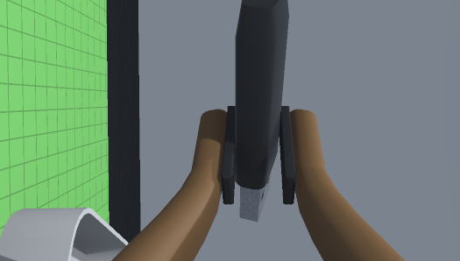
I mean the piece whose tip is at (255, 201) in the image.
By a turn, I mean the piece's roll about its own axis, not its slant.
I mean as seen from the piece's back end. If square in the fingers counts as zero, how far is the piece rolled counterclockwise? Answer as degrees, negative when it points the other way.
-15.1
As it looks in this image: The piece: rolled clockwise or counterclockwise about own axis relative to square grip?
Clockwise
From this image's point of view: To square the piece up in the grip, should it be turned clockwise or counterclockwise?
Counterclockwise
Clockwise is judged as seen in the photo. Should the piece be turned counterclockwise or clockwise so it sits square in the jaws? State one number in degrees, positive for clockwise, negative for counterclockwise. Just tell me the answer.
-15.1
